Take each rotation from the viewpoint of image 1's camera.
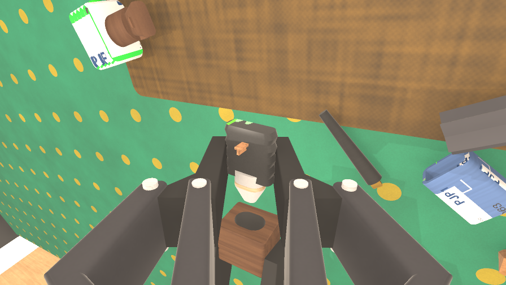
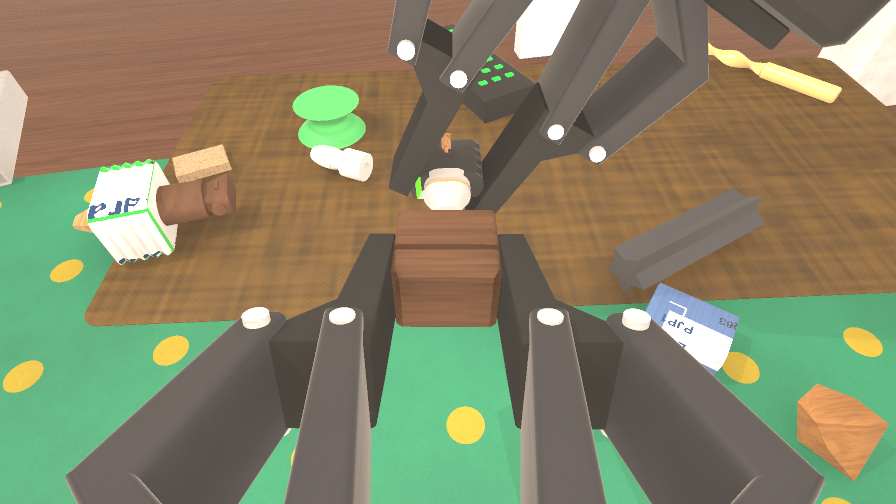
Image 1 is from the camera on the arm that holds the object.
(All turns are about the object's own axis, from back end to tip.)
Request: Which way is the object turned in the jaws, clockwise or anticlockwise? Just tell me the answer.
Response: clockwise
